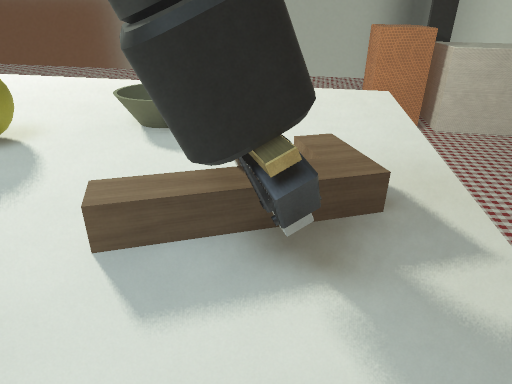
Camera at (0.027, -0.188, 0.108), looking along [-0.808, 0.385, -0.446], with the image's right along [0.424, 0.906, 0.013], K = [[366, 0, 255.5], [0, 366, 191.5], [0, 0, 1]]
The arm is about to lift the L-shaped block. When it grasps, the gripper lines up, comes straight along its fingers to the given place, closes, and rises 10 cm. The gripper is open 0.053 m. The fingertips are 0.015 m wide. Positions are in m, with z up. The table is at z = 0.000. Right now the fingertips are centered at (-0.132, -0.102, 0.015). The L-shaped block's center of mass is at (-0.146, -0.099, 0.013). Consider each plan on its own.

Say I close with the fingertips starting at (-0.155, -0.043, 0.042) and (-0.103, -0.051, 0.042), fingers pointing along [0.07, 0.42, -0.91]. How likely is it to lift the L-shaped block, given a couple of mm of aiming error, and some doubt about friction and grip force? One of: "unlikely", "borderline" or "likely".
unlikely

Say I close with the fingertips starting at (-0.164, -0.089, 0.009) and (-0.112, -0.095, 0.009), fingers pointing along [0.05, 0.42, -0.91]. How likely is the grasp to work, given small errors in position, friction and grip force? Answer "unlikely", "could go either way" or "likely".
likely

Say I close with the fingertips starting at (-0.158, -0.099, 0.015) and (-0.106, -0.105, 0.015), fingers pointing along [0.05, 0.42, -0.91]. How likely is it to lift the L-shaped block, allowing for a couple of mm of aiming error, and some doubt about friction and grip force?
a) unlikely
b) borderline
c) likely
c

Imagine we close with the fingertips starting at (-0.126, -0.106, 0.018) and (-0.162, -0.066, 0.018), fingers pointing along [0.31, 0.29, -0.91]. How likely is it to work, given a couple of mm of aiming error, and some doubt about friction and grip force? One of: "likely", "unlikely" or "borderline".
unlikely

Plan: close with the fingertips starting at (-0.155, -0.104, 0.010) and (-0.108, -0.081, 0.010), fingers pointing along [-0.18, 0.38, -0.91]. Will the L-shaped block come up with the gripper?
No

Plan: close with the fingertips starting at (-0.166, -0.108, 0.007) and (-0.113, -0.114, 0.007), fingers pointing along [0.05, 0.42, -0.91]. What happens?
It's held firmly, and lifts cleanly.

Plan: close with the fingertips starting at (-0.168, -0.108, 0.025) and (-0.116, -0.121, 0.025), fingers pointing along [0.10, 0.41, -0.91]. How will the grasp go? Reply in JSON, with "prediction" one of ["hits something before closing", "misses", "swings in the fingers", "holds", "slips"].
{"prediction": "holds"}

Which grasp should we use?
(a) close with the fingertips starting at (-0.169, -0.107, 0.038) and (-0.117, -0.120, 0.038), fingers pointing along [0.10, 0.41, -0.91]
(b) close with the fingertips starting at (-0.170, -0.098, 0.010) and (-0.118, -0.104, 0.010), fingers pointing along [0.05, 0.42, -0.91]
(b)

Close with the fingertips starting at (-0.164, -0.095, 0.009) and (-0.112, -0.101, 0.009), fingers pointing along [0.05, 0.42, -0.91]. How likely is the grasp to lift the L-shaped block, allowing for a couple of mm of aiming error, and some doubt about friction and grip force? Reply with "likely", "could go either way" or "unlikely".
likely
